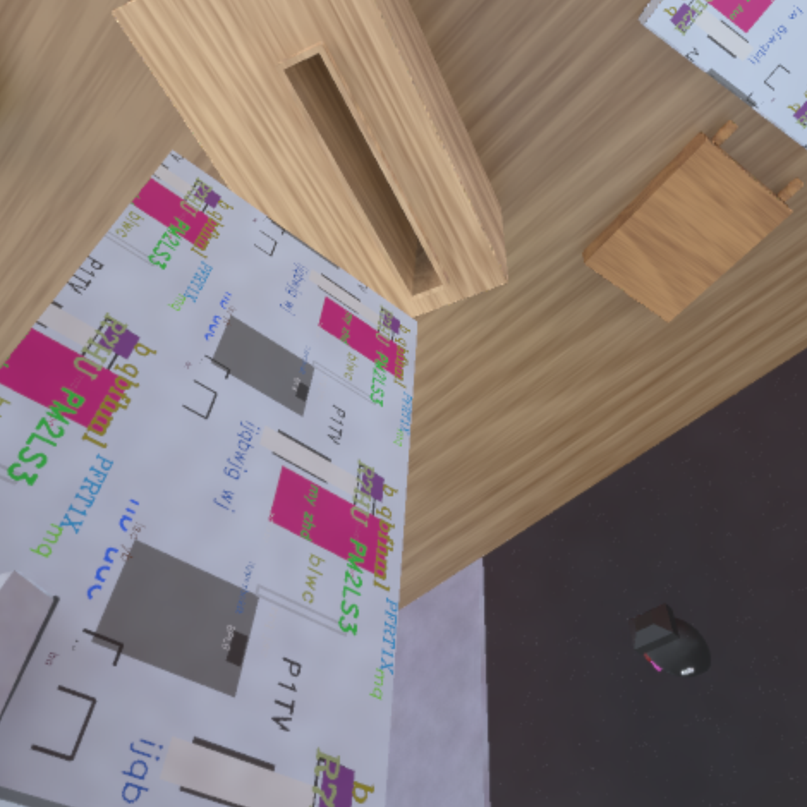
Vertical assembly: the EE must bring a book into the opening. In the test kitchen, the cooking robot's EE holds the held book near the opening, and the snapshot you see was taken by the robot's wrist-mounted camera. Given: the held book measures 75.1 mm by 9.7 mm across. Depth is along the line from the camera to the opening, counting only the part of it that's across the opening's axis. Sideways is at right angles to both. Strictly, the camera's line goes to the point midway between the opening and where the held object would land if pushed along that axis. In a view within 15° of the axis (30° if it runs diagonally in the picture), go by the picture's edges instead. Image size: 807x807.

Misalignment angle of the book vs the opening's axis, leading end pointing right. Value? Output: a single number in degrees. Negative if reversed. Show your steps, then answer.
Leading end at (294, 253)
50 mm back along its center line: (250, 380)
If it were straight, that would be at (247, 376)
The difference has a component of 4.0 px right
At about 5.1 px/mm, that's 4.0 / 5.1 = 0.8 mm
Its tail end leans asin(0.8 / 50) = 1° that way, so its leading end points left
So: -1
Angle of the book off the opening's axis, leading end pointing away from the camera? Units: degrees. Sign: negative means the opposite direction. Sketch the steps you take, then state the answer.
If it were straight, the book would be seen about 32° from end-on
It's seen about 33° from end-on
Its tail end leans 33 - 32 = 1° away from the camera, so its leading end points towards the camera
So: -1
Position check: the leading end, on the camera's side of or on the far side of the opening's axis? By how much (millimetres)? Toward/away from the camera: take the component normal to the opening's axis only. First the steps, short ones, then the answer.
Leading end at (294, 253), opening at (370, 186)
Gap along the axis ≈ 26.5 mm
Pushed straight in, it lands at (311, 207)
Its miss has a component of 38.7 px away from the camera
Scale that way ≈ 3.14 px/mm
Offset = 38.7 / 3.14 = 12.3 mm
So: Far side, 12.3 mm
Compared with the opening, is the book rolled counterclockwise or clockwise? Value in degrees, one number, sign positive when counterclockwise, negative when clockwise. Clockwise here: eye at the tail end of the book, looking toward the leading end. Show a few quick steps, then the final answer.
Across its leading end, its midline runs from (164, 163) to (405, 330)
Matched to the opening, that would run from (210, 126) to (362, 355)
So it's rolled about 24° counterclockwise
So: +24
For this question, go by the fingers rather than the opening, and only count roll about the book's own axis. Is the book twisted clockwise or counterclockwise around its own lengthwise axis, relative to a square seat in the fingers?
Counterclockwise
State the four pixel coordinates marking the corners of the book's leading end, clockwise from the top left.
(173, 151), (414, 321), (396, 338), (156, 175)
